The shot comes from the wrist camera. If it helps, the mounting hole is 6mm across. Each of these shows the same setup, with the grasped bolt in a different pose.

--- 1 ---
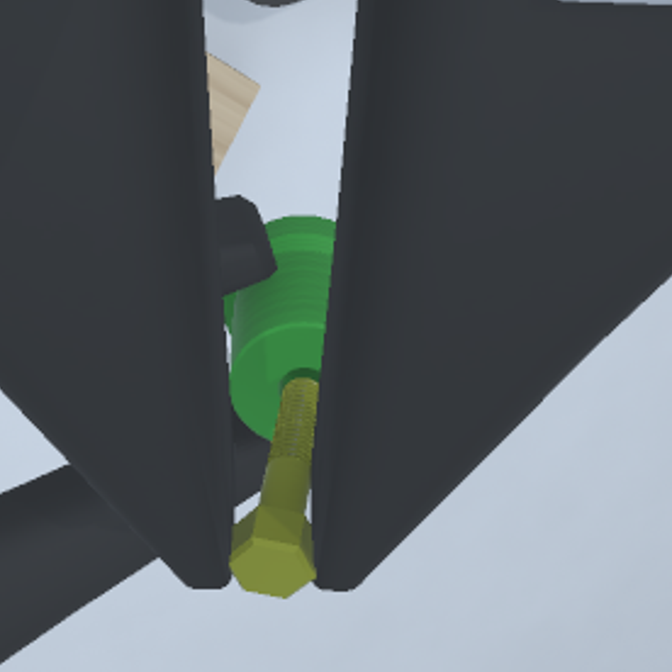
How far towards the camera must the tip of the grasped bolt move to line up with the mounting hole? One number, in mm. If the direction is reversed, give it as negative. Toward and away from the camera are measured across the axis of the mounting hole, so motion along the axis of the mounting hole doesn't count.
-1
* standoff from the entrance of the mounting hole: 3 mm

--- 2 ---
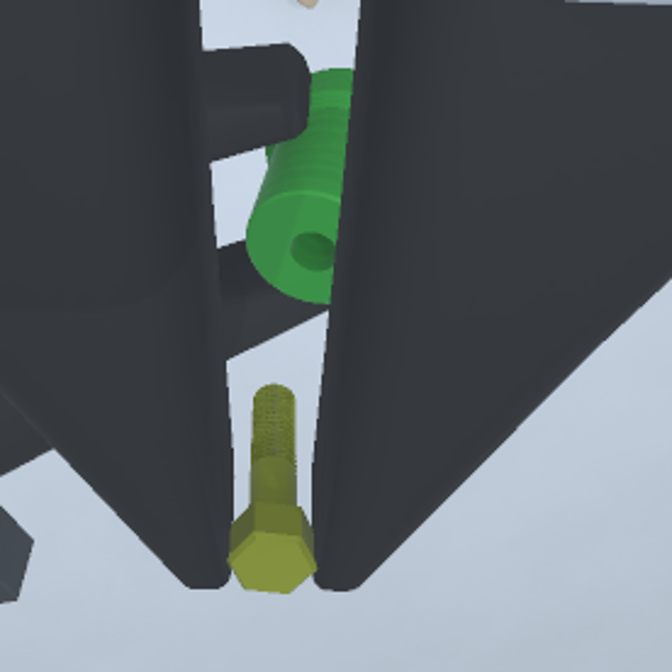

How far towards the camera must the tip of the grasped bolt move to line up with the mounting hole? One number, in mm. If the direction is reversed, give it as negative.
3
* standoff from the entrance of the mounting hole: 22 mm

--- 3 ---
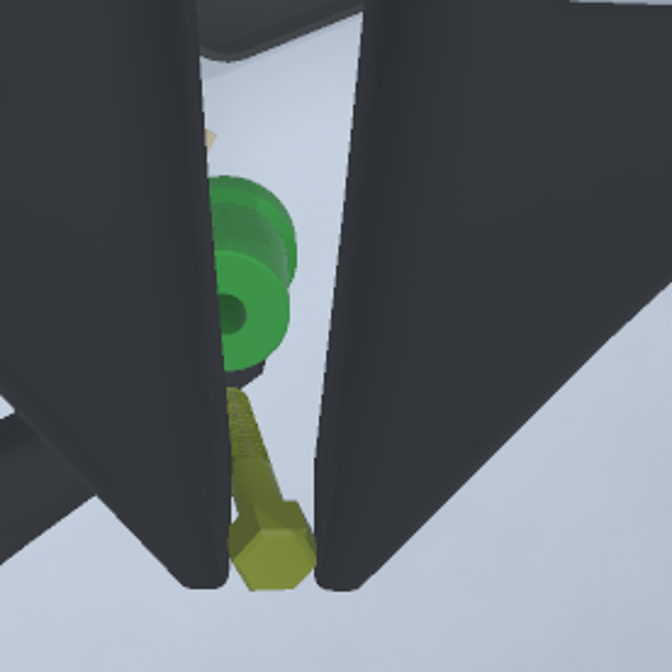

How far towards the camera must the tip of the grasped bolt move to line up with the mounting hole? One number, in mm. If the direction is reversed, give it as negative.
-1
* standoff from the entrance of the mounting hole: 25 mm

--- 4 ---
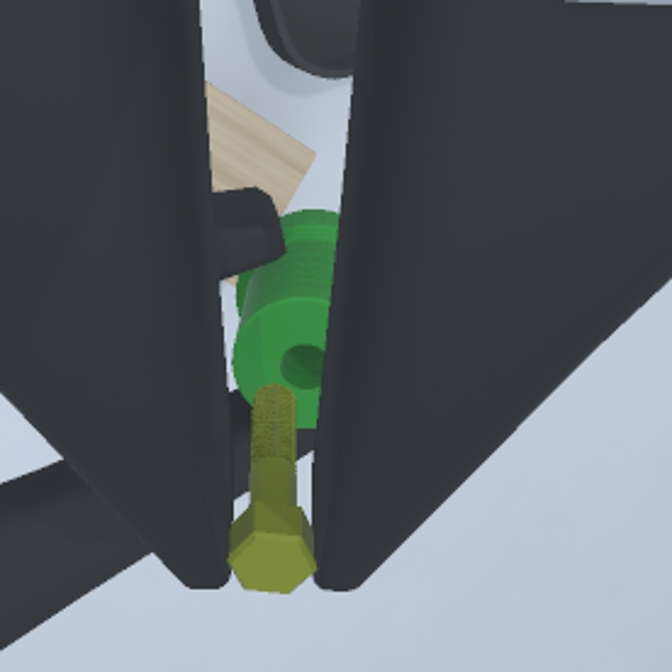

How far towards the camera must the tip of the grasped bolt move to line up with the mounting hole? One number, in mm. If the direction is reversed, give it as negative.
2
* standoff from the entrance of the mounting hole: 6 mm

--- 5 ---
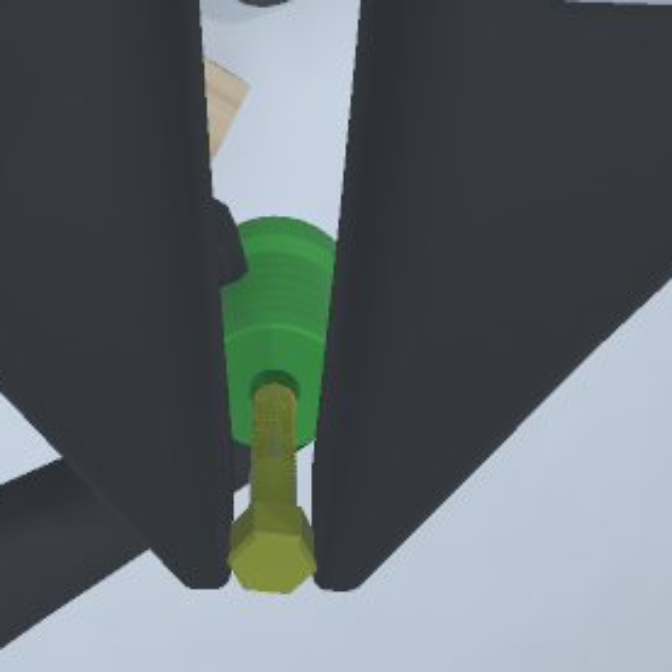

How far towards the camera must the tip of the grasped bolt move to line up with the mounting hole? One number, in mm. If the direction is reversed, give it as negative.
0
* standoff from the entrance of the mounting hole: 2 mm

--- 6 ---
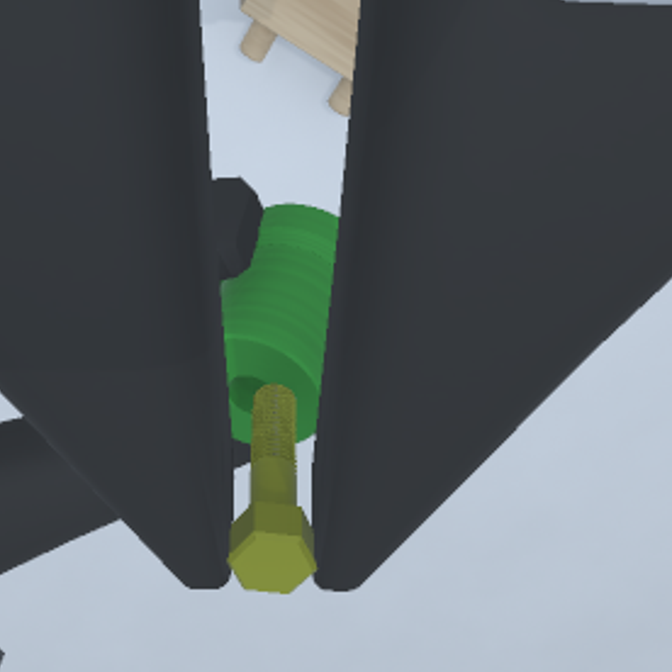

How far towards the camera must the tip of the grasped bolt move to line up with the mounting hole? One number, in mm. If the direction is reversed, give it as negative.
-2
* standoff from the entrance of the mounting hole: 1 mm

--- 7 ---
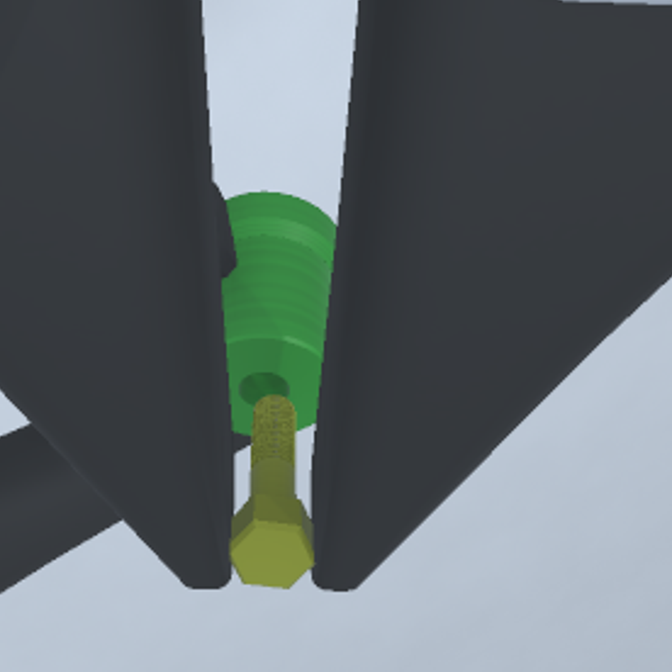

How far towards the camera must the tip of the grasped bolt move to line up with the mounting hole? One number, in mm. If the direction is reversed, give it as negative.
0
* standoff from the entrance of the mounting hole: 3 mm
